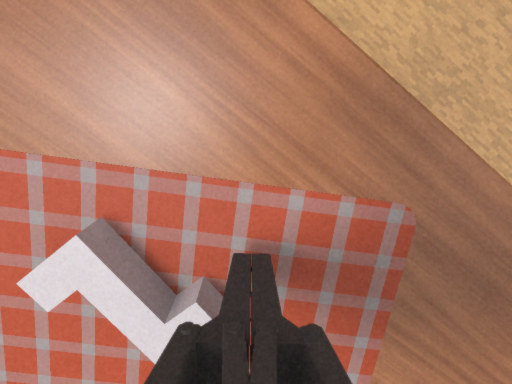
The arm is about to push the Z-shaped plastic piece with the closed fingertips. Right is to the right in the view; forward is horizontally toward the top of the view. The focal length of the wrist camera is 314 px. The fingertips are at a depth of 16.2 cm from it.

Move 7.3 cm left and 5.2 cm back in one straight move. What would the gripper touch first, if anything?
The Z-shaped plastic piece
